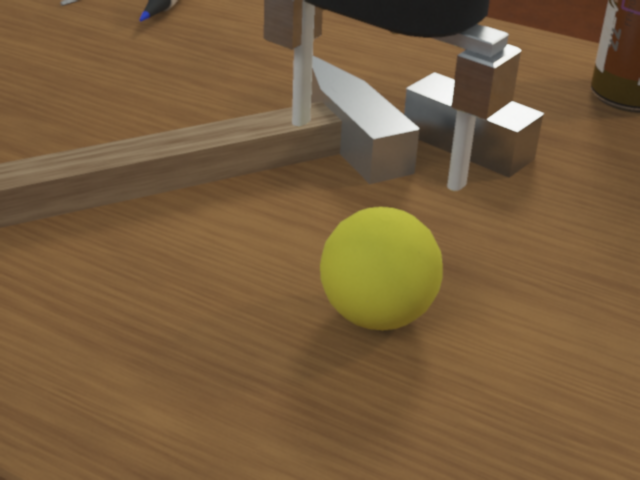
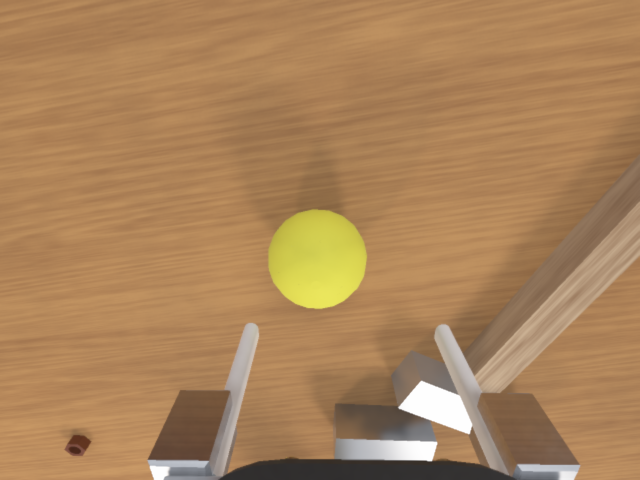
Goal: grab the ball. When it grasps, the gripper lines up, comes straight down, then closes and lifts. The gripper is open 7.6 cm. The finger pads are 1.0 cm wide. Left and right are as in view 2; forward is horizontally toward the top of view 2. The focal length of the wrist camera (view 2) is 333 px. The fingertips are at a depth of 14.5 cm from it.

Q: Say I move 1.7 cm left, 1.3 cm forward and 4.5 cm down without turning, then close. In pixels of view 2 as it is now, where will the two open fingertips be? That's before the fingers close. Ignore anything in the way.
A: (239, 254) and (380, 255)

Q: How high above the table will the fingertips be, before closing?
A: 3.2 cm

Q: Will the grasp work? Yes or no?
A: Yes

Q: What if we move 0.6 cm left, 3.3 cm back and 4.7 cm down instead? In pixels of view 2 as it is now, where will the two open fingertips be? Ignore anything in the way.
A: (267, 320) and (392, 321)
